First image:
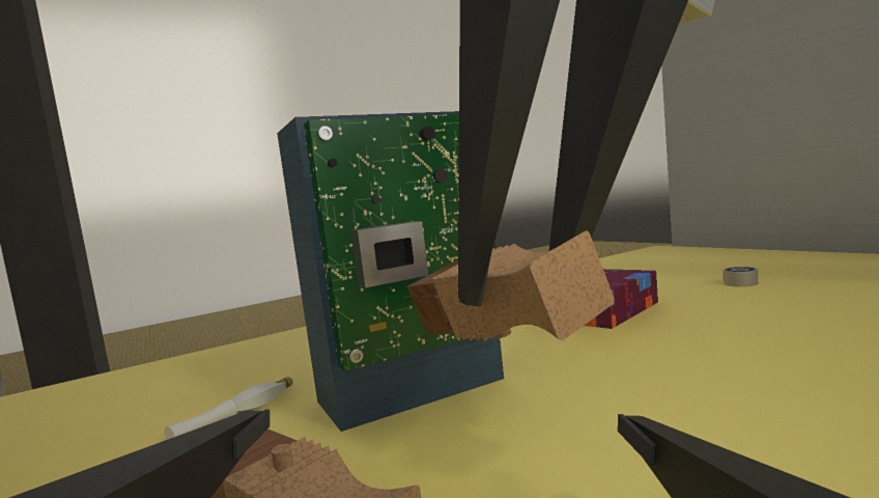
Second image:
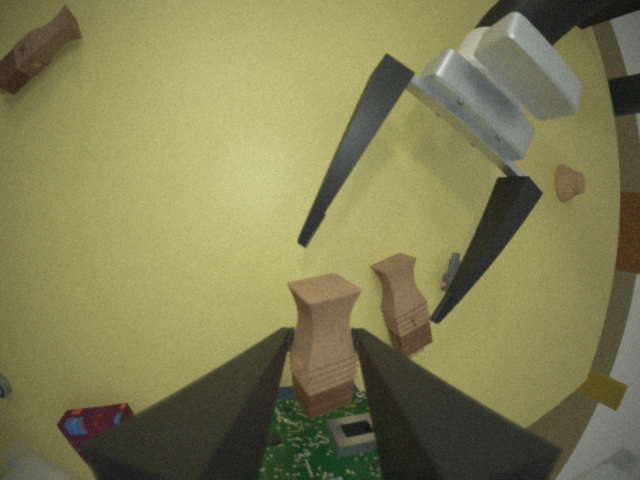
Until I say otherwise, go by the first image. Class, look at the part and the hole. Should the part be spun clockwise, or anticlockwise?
clockwise
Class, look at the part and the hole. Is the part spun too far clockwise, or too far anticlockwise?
anticlockwise
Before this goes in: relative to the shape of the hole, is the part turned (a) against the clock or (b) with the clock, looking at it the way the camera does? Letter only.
a
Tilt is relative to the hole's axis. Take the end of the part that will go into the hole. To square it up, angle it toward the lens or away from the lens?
Away from the lens
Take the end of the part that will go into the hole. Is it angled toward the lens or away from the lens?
Toward the lens
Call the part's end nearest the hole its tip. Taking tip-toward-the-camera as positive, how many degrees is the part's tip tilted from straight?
2 degrees
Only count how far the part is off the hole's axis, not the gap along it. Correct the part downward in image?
No
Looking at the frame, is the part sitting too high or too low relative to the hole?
Too low
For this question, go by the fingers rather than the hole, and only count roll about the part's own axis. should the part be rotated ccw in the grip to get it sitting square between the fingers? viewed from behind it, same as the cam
no
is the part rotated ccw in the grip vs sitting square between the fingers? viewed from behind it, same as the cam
yes
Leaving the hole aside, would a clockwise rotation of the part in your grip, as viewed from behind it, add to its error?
No
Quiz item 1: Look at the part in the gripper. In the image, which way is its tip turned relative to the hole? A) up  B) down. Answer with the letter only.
B
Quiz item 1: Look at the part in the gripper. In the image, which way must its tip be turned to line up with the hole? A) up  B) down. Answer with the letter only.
A
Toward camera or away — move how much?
20 mm toward the camera.
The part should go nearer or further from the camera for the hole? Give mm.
Nearer, 20 mm.
